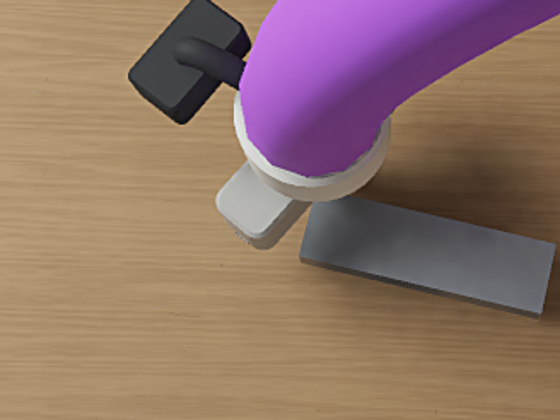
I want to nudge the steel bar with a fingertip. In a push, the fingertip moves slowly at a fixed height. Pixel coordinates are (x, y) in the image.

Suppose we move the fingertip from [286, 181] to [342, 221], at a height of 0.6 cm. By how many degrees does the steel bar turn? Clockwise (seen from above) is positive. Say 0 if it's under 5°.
0
